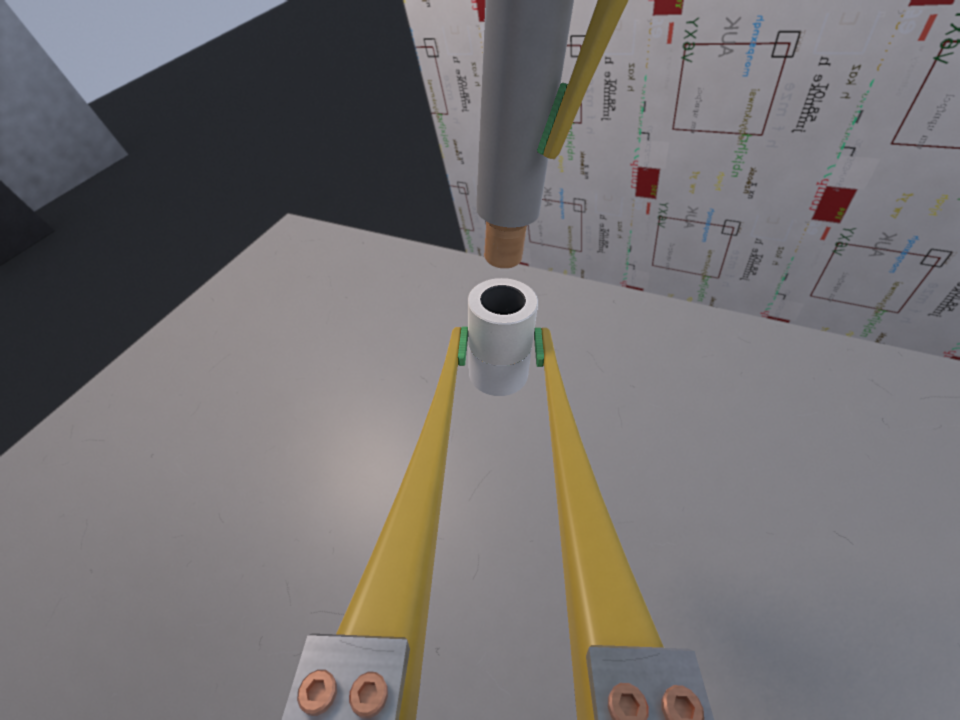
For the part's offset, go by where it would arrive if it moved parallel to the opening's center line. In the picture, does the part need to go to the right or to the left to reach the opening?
It needs to go to the right.

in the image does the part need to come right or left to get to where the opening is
right

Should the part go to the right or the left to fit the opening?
It should go to the right.

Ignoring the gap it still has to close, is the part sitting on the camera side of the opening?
No

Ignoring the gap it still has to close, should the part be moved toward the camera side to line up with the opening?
Yes

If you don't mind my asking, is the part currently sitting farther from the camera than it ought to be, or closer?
farther

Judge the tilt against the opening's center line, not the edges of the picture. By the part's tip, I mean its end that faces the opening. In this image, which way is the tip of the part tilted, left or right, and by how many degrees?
Left, 2 degrees

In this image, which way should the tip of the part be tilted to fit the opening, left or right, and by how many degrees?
Right, 2 degrees

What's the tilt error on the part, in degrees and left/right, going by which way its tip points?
2° left
